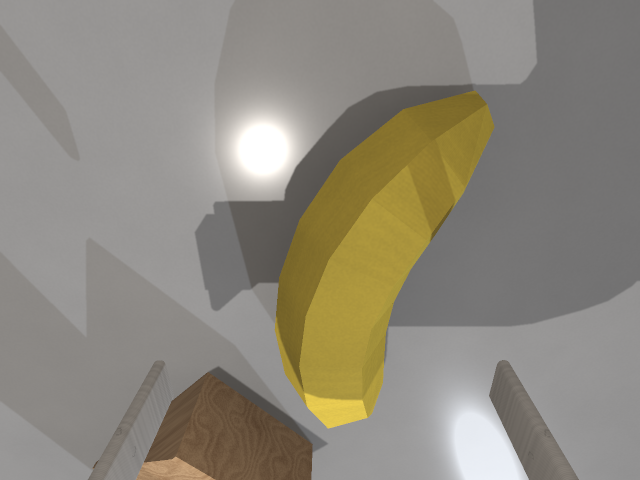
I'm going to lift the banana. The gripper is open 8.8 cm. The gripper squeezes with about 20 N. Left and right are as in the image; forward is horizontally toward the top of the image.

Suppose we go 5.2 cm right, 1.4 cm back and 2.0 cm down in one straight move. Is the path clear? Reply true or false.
false
